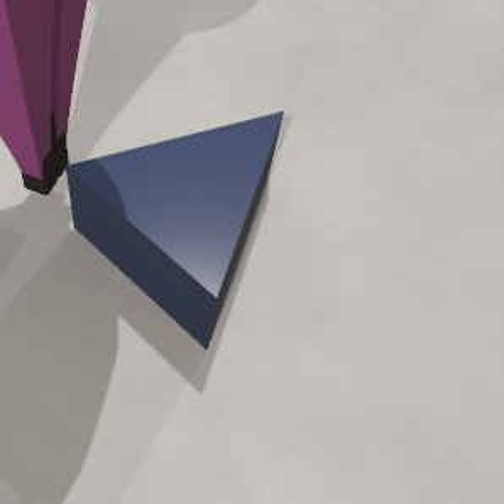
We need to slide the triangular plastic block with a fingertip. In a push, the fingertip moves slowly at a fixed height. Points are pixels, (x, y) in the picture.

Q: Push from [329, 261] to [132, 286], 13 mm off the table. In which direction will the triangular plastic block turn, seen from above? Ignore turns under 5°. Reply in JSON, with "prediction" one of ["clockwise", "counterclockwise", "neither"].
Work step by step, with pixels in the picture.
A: In the picture, it goes mostly left.
The center of mass is at [187, 216]. Projected to the push's height, it's at [186, 222].
The push's line passes below the center of mass.
Pushing left, below the center of mass, turns it clockwise.
Answer: {"prediction": "clockwise"}
